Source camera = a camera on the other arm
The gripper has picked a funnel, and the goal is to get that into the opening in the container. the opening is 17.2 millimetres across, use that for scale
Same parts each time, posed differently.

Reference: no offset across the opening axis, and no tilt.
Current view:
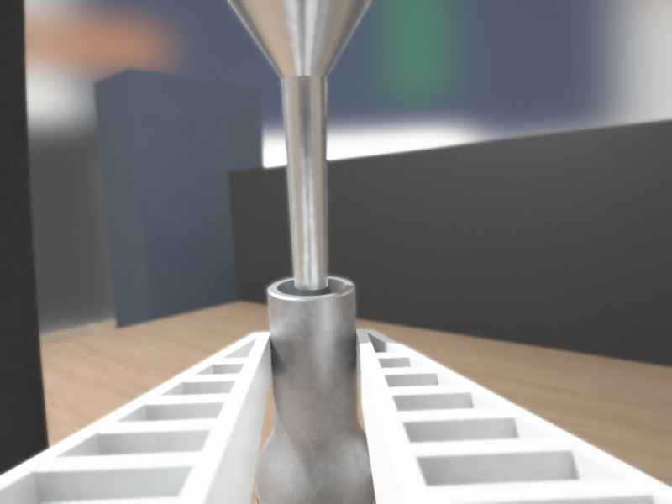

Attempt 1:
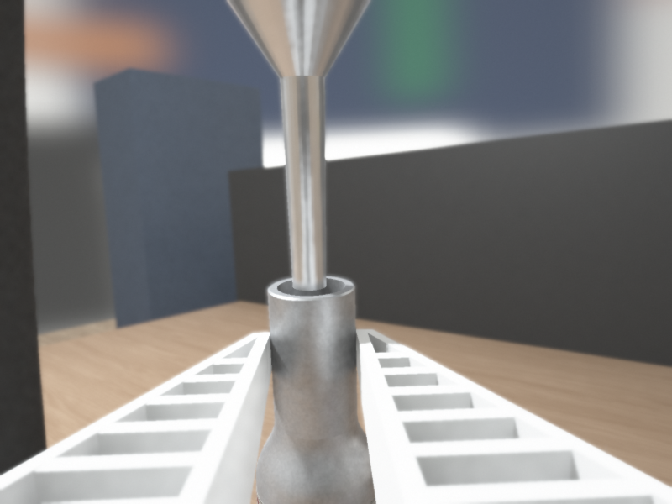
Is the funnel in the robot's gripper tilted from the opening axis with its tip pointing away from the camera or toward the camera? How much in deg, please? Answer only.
0°
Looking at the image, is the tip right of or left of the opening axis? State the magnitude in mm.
Left, 0.4 mm
